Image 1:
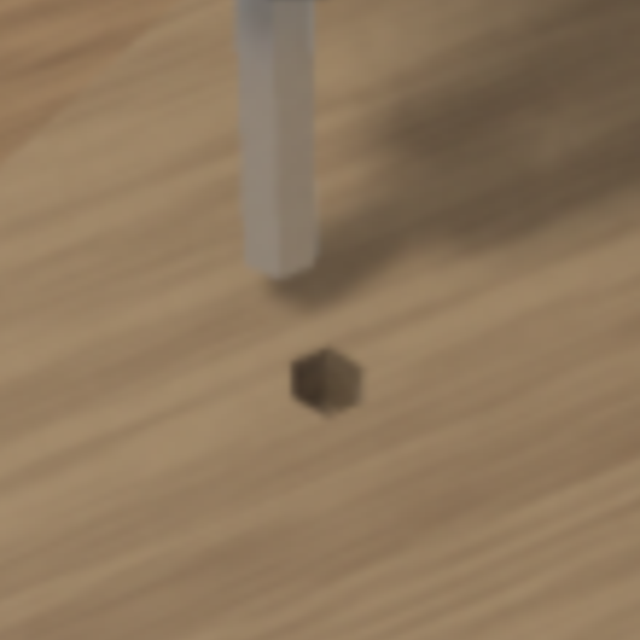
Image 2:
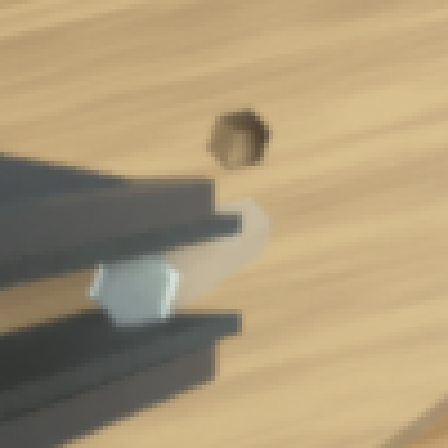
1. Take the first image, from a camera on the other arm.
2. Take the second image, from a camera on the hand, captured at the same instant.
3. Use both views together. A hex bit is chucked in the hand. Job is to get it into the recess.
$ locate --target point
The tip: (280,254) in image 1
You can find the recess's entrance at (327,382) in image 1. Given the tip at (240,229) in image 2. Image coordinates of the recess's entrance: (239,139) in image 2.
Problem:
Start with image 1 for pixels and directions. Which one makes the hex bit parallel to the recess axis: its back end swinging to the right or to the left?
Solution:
right
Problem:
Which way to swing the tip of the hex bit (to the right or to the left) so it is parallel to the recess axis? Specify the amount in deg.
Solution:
left, 10.9 degrees
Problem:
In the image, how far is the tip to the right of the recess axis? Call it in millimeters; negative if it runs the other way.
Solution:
-6.5
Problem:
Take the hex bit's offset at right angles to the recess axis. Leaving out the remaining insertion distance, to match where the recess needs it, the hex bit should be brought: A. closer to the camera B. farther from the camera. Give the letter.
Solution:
A
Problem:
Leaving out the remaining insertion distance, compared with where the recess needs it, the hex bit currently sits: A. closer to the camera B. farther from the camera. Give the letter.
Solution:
B
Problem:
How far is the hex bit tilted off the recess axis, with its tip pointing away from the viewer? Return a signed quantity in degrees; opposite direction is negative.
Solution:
-11.1
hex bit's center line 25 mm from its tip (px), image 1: (275,24)
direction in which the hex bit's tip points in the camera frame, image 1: [0.13, 0.67, 0.73]
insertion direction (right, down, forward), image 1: [0.00, 0.48, 0.88]
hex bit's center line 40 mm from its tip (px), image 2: (143,281)
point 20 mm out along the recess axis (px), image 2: (183,95)
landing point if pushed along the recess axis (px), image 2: (252,236)
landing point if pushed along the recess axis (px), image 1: (273,285)
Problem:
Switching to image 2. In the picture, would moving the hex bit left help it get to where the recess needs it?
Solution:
Yes
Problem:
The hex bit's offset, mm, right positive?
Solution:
2.1 mm
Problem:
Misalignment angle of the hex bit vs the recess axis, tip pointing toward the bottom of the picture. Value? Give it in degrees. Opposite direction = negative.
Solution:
-14.8
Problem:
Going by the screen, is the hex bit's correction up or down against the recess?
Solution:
The correction is up on the screen.
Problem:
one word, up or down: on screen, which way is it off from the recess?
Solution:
down
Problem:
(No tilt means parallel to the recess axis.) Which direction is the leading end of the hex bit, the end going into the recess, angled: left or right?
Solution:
left
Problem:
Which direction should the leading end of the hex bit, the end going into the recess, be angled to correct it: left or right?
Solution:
right
